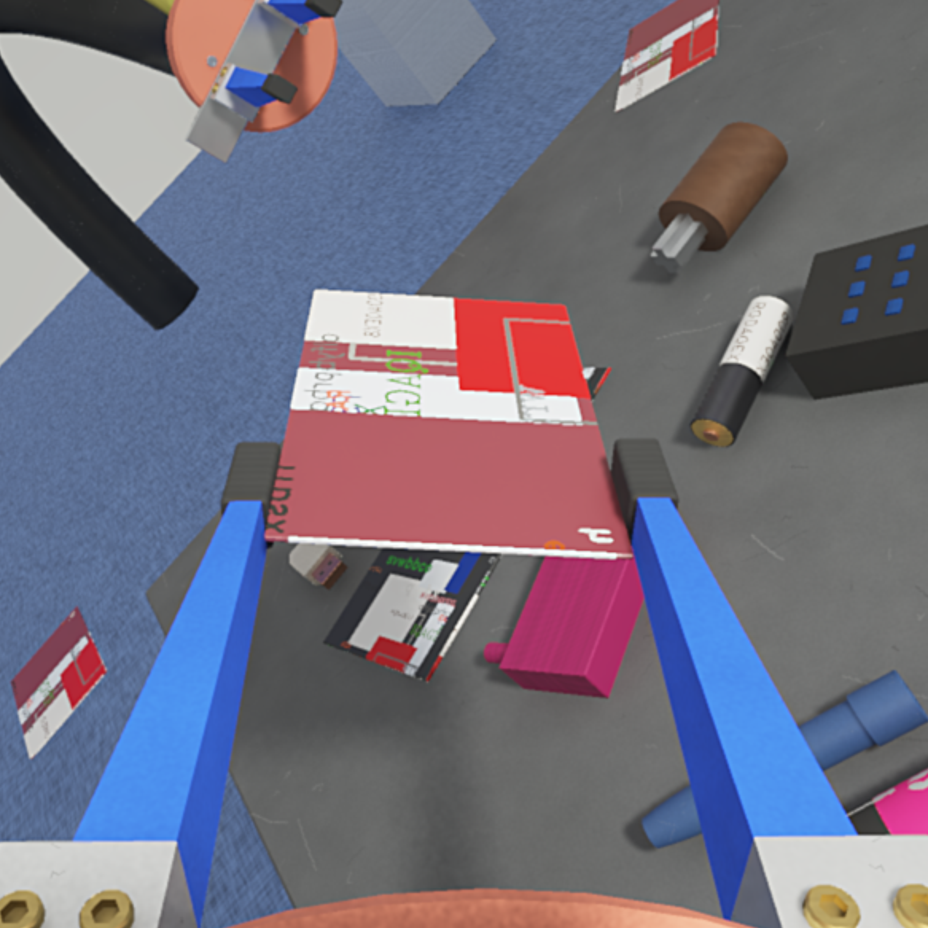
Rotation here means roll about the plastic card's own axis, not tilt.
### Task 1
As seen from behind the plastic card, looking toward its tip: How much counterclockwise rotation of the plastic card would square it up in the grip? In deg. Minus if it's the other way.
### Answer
4

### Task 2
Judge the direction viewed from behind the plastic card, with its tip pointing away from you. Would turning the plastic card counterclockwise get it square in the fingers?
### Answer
Yes

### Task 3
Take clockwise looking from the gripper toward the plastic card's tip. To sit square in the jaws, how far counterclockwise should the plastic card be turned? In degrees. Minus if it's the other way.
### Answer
4

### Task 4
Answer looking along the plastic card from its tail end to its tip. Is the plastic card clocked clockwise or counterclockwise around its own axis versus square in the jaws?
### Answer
Clockwise
